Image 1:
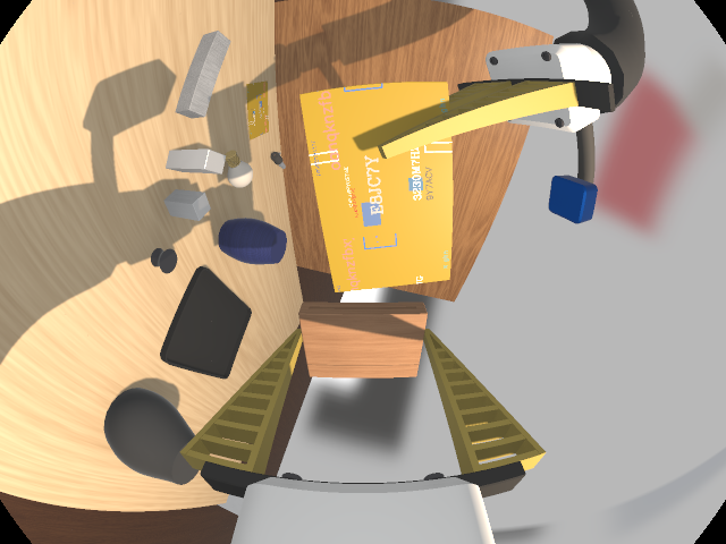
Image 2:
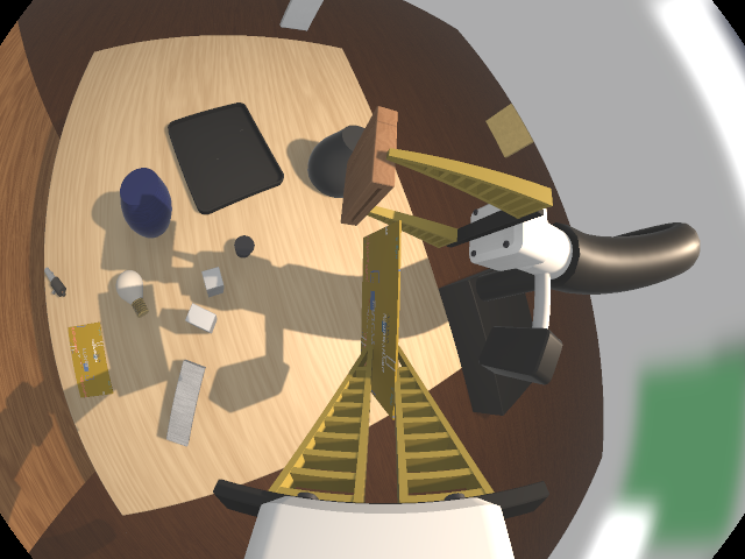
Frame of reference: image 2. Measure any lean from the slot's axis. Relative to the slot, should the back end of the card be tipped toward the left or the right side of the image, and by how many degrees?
Toward the left side, 3 degrees
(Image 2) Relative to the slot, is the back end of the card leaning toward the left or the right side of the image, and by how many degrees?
Toward the right side, 3 degrees
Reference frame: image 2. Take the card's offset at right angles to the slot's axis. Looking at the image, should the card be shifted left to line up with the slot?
Yes
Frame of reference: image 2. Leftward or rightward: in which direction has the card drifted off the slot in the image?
Rightward
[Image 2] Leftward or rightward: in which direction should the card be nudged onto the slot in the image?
Leftward
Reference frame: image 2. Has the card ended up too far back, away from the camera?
No
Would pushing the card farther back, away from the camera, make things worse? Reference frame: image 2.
No
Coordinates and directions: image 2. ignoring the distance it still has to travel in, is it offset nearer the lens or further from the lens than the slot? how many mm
nearer the lens, 12 mm
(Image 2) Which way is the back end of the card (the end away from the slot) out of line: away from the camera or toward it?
Away from the camera
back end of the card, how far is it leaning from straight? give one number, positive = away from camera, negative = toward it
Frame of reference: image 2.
+8°
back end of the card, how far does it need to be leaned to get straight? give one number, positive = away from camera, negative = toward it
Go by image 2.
-8°
